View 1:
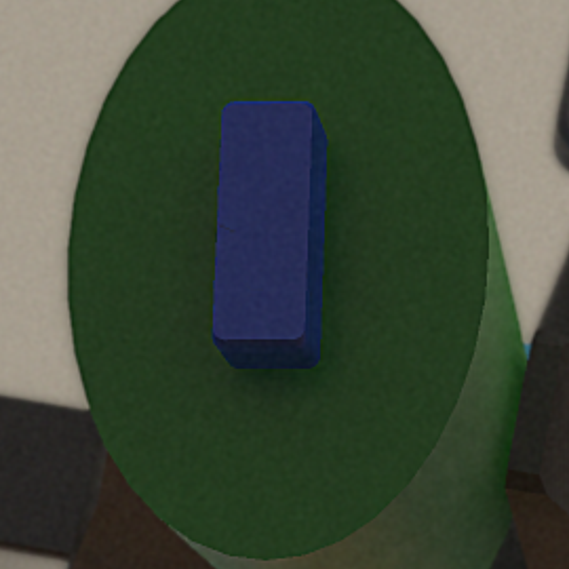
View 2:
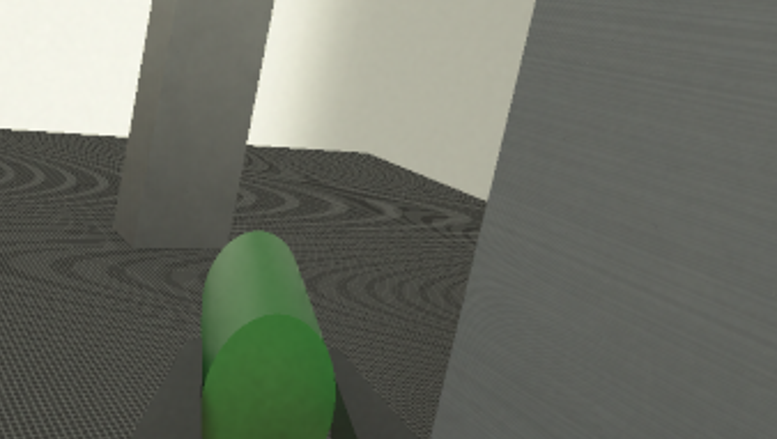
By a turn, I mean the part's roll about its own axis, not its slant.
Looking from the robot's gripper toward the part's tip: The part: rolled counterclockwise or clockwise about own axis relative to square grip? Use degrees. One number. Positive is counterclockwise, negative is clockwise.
-9.9
